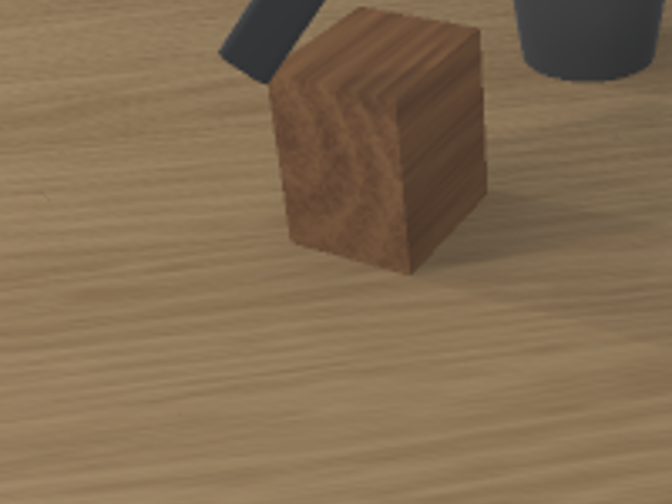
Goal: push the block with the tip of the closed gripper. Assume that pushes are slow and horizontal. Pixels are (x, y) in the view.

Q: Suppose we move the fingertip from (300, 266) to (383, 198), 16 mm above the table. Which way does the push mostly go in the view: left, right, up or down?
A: right

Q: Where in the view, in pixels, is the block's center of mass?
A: (384, 136)

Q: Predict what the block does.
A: It slides, and turns counterclockwise by about 25° (seen from above).
